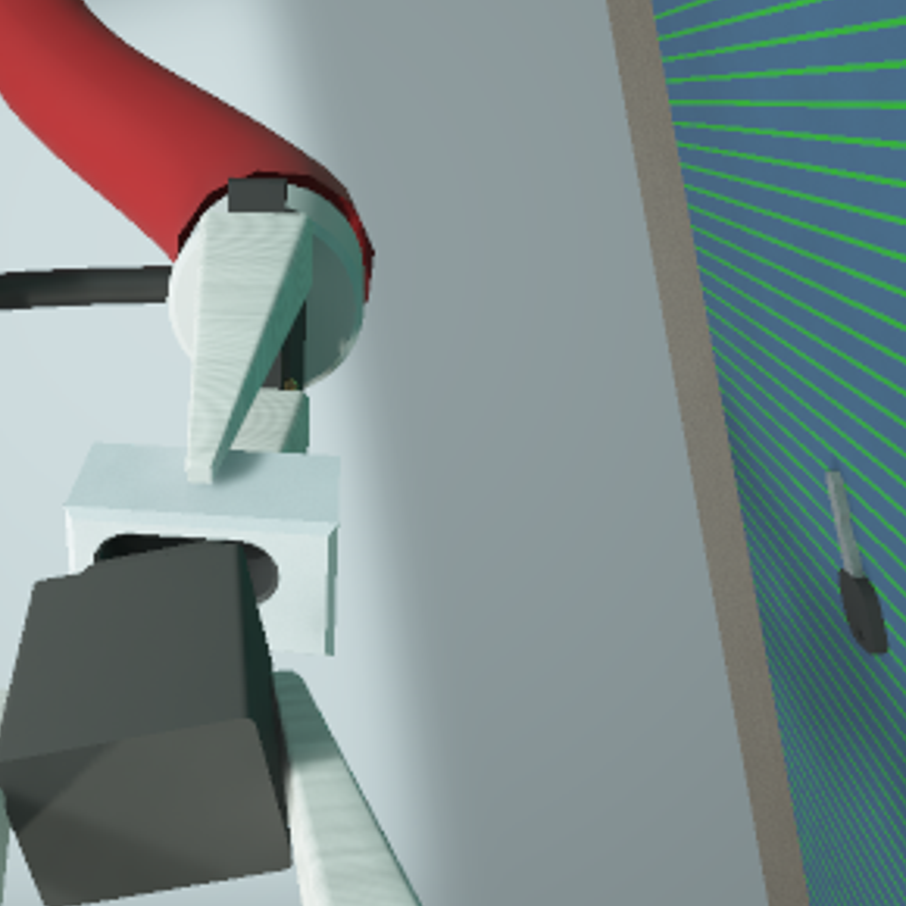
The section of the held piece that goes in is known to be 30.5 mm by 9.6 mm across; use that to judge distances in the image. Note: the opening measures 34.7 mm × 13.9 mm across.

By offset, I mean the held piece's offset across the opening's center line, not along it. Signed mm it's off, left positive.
5 mm
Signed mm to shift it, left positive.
-5 mm
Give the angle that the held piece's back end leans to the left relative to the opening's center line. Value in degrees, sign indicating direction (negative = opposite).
-8
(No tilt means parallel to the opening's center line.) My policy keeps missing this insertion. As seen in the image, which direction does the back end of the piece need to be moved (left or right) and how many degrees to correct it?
Left, 8 degrees
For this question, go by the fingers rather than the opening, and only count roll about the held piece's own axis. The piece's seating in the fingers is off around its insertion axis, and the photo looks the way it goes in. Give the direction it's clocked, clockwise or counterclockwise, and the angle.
counterclockwise, 12°
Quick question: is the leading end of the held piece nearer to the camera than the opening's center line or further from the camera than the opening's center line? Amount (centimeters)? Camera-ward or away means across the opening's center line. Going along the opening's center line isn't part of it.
1.7 cm nearer
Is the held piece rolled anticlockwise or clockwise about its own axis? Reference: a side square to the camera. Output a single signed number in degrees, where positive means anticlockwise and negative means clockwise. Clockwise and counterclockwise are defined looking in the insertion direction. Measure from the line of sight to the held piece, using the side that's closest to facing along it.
+16
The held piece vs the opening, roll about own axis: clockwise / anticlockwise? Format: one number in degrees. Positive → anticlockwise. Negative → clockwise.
+12
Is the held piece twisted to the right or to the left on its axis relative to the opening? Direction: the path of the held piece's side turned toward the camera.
Left
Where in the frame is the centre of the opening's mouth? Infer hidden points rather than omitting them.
[185, 570]
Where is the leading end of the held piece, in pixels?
[158, 571]
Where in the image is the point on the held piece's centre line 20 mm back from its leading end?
[153, 657]
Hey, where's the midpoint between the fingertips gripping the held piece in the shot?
[146, 692]
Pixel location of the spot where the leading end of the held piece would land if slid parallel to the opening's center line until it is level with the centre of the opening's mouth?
[180, 494]
